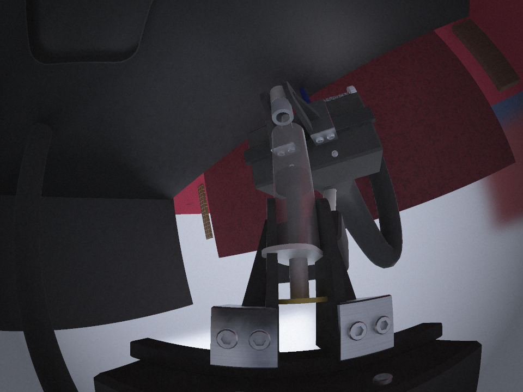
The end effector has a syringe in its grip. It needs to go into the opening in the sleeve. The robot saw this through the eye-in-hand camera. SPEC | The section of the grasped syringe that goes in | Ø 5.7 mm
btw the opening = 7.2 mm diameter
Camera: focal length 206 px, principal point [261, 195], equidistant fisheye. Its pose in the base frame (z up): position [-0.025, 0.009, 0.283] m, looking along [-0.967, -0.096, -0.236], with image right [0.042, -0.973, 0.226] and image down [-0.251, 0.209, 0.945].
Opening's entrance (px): [282, 117]
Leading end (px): [285, 117]
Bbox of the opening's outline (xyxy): [276, 112, 289, 122]
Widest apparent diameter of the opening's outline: 14 px
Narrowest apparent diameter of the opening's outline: 10 px
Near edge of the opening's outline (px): [282, 112]
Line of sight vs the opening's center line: 40°
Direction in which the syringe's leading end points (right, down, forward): [0.00, -0.88, 0.48]

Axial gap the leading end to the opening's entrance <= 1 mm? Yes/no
Yes
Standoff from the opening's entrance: 0 mm
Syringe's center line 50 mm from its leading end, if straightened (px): [297, 204]
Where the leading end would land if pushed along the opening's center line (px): [285, 117]

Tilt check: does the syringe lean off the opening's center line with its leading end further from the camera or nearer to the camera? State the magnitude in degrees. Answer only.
0°

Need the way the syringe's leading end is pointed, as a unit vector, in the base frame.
[-0.25, -0.23, -0.94]

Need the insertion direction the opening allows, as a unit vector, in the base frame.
[-0.25, -0.21, -0.95]

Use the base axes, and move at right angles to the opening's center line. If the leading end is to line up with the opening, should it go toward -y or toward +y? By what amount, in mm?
+y, 2 mm

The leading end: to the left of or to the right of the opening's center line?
Right

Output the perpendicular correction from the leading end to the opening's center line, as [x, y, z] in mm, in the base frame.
[-0.2, 1.5, -0.3]

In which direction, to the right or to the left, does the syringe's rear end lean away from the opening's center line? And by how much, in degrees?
Left, 1°
